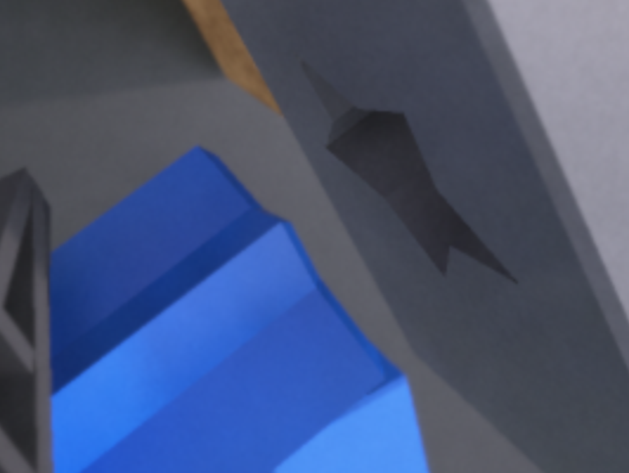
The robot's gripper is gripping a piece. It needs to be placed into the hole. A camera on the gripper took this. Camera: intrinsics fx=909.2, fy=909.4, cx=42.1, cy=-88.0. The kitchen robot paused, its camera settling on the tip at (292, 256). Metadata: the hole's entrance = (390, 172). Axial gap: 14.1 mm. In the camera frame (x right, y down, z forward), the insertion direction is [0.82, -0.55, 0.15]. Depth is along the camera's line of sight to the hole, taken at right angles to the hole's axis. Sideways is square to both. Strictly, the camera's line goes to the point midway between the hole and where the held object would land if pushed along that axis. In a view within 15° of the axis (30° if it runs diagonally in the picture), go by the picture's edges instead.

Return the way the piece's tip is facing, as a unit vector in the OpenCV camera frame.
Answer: [0.82, -0.55, 0.15]

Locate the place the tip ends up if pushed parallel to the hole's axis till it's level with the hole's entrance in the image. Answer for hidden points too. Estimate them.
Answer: (395, 175)

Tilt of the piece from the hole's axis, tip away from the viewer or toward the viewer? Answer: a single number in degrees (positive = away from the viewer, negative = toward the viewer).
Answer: 0

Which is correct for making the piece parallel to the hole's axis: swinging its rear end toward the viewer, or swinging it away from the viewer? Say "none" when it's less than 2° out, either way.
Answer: none

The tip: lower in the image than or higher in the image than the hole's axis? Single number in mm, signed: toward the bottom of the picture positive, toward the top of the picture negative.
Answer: 0.6

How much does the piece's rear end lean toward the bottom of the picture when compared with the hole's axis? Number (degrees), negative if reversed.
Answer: 0

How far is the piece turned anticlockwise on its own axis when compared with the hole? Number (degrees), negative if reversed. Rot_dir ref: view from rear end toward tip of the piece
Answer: 0

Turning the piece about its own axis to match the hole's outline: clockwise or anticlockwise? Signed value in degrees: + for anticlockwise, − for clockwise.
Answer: 0
